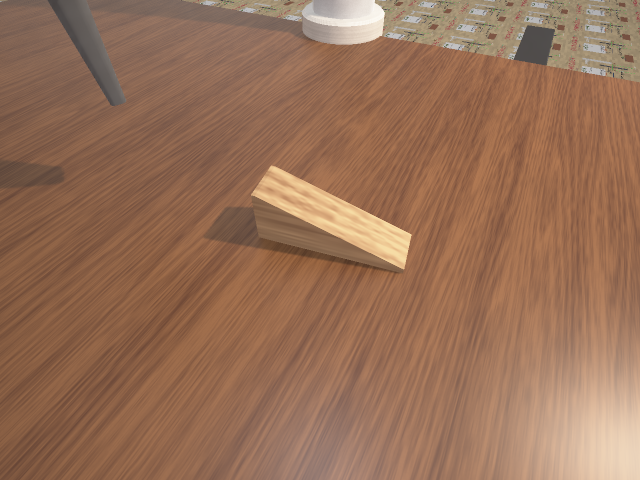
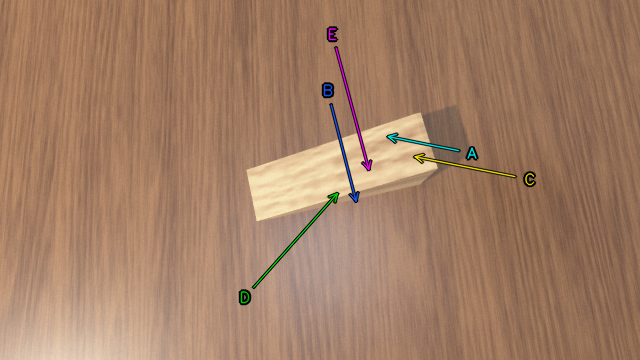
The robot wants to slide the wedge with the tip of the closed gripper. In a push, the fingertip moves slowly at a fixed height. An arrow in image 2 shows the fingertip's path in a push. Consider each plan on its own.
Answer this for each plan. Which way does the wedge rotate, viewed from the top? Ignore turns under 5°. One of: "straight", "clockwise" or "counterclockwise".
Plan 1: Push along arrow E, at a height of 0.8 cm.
clockwise
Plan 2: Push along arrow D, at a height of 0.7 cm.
clockwise
